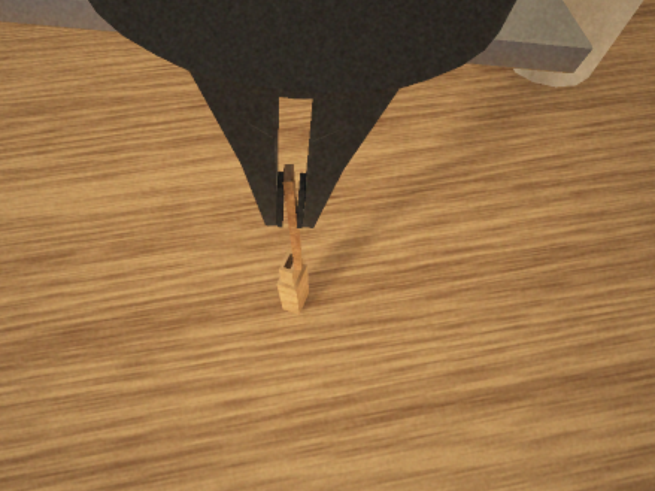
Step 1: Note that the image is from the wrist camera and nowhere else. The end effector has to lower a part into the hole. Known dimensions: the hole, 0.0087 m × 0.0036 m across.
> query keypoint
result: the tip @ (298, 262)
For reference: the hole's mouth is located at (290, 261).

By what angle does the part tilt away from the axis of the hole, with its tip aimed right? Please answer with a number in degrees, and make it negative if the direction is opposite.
0.0
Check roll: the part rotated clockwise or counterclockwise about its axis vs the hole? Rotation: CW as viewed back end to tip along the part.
Counterclockwise
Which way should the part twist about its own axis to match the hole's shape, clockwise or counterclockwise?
Clockwise
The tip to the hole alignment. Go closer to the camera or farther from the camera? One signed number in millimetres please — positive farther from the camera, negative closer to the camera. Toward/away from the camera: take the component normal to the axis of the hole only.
2.1
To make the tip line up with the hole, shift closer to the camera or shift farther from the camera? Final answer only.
Farther
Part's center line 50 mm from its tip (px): (291, 199)
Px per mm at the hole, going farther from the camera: 1.7
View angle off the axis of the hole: 29.3°
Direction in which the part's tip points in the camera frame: [0.01, 0.51, 0.86]
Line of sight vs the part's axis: 28.8°
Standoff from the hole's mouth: 1.1 mm
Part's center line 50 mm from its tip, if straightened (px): (291, 199)
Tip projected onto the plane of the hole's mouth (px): (298, 263)
